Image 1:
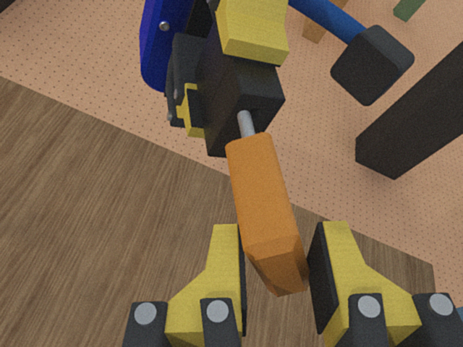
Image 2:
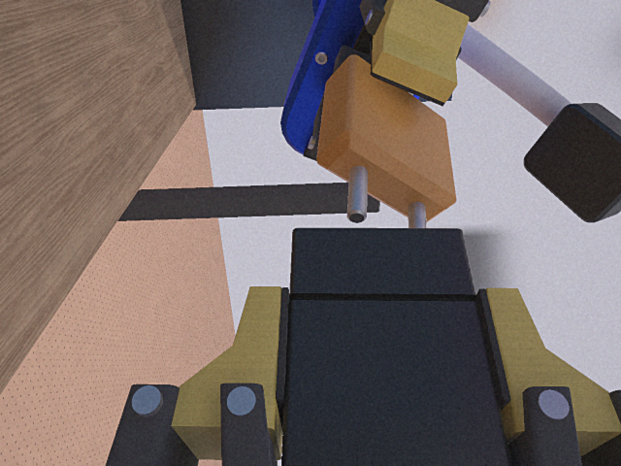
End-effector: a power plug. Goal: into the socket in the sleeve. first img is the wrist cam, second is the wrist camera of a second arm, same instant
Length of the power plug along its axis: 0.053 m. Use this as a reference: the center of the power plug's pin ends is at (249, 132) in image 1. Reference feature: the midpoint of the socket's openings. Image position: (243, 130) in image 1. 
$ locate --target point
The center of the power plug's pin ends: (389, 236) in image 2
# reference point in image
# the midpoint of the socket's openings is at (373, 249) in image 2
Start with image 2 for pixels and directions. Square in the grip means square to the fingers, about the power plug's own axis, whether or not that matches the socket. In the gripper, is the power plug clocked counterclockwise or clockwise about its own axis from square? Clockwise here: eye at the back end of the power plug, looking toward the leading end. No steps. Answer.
counterclockwise

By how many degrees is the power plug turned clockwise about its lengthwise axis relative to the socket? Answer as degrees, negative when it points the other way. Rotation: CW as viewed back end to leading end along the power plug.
-36

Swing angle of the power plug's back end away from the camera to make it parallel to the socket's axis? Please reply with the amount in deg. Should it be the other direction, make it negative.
-3

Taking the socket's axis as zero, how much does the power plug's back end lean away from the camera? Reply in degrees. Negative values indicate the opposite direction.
3

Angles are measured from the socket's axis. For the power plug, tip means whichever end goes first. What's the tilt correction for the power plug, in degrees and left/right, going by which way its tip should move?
4° right
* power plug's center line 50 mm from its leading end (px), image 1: (282, 268)
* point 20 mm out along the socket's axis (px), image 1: (254, 177)
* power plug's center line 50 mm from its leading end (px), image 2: (387, 104)
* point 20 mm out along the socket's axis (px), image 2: (368, 183)
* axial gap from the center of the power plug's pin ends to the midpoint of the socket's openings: 3.8 mm
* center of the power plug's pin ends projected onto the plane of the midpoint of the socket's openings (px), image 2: (390, 249)
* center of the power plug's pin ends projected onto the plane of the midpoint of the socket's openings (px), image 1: (247, 124)

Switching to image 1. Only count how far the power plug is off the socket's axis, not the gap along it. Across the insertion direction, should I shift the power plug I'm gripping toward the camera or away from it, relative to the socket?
I should shift it away from the camera.

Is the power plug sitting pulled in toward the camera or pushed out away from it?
Pulled in toward the camera, 3.1 mm.
